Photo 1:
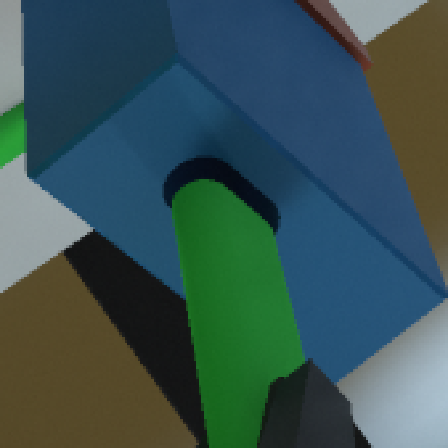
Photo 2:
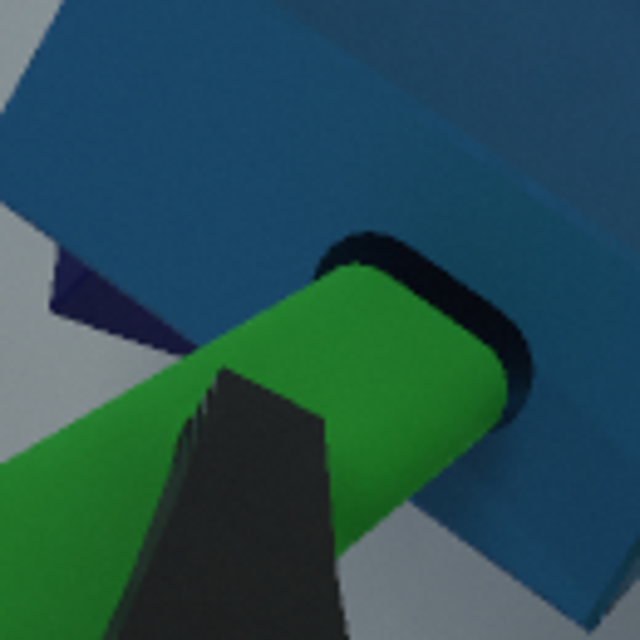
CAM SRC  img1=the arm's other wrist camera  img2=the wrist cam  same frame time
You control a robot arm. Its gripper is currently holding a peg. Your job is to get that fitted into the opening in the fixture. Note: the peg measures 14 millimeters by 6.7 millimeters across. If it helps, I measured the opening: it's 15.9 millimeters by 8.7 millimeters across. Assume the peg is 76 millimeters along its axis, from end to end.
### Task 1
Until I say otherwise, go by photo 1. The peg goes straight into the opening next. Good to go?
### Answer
Yes. It's lined up and straight, so push it straight in.
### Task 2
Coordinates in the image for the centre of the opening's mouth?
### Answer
(222, 206)
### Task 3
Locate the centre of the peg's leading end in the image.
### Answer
(222, 217)
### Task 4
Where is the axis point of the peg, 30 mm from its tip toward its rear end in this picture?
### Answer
(259, 400)
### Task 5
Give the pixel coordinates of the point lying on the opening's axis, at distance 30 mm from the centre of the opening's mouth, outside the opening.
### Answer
(259, 384)
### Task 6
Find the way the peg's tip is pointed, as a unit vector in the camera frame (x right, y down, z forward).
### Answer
[-0.23, -0.47, 0.85]
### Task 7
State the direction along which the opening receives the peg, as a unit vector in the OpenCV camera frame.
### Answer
[-0.23, -0.47, 0.85]
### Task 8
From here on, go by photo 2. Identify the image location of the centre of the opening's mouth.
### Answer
(420, 333)
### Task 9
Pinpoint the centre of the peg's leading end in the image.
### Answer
(412, 348)
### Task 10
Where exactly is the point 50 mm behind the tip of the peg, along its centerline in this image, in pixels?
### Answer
(39, 609)
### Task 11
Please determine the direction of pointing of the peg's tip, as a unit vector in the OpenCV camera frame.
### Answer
[0.31, -0.03, 0.95]
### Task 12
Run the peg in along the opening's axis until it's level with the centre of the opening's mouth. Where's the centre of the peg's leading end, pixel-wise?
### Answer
(427, 338)
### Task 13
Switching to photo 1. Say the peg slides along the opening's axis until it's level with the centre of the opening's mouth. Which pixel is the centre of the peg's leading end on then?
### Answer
(219, 203)
